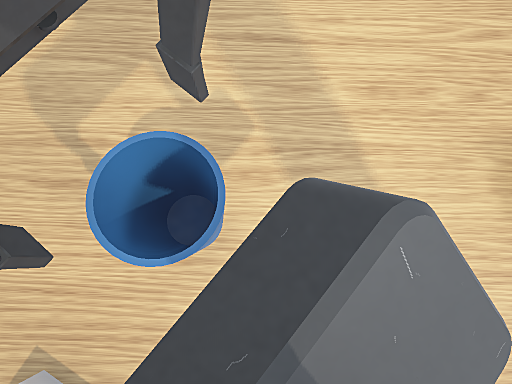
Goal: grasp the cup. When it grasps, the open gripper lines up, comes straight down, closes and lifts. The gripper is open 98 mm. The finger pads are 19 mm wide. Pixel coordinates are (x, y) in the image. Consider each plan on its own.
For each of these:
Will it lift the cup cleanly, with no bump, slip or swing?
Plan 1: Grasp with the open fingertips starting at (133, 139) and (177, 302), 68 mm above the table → Yes
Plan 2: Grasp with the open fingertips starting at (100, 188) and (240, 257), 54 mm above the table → Yes
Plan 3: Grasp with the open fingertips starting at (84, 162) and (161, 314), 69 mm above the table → No
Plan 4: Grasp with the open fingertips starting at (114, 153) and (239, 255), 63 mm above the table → Yes
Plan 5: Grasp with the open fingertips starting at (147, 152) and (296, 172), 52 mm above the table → No
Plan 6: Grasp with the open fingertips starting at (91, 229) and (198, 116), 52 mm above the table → No
